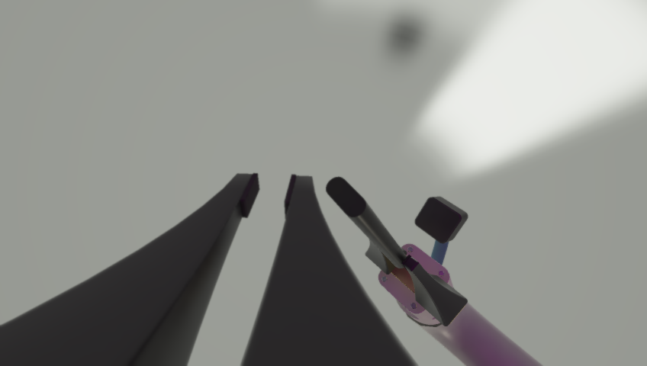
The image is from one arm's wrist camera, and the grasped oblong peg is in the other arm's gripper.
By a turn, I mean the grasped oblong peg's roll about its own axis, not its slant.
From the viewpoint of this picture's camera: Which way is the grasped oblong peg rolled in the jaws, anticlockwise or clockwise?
Clockwise
